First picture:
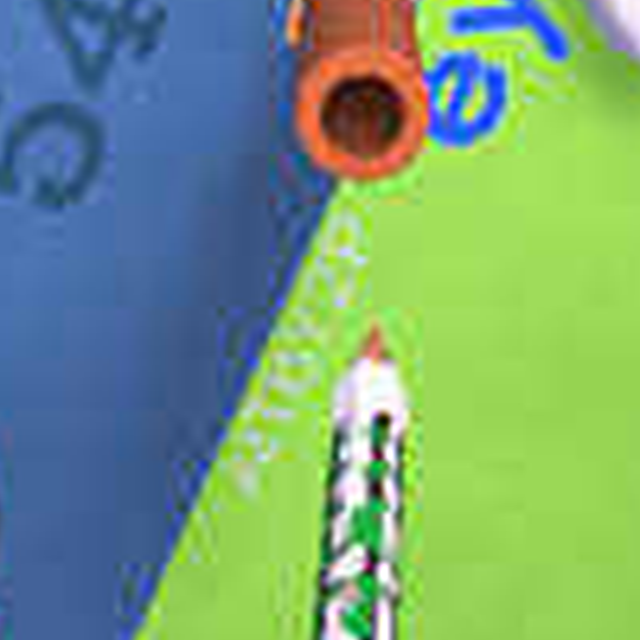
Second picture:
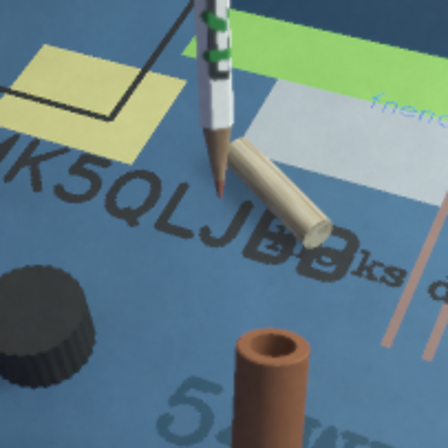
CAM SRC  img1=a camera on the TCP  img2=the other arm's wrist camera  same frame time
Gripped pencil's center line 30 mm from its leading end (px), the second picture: [213, 52]
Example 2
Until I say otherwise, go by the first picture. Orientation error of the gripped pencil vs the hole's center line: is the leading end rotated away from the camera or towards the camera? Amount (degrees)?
Towards, 4 deg
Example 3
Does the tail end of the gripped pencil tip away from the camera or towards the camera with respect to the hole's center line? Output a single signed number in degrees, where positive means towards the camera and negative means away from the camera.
-4
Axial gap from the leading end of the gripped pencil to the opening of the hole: 35 mm
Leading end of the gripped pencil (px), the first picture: [375, 326]
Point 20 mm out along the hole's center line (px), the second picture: [278, 264]
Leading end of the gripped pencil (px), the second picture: [219, 197]
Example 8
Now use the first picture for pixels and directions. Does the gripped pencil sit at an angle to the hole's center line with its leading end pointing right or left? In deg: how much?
Right, 3 deg
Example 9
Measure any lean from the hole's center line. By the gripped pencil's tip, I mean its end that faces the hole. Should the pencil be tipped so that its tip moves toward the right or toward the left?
Its tip should move toward the left.
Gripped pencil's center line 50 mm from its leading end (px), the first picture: [358, 578]
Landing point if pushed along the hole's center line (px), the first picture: [368, 222]
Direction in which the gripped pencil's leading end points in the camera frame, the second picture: [0.05, 0.91, 0.40]
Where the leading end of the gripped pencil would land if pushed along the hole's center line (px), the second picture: [214, 345]
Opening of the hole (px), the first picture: [363, 115]
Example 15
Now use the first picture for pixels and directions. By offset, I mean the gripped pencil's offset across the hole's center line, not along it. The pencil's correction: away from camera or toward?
Toward the camera.
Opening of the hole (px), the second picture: [273, 345]
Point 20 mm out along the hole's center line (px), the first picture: [366, 163]
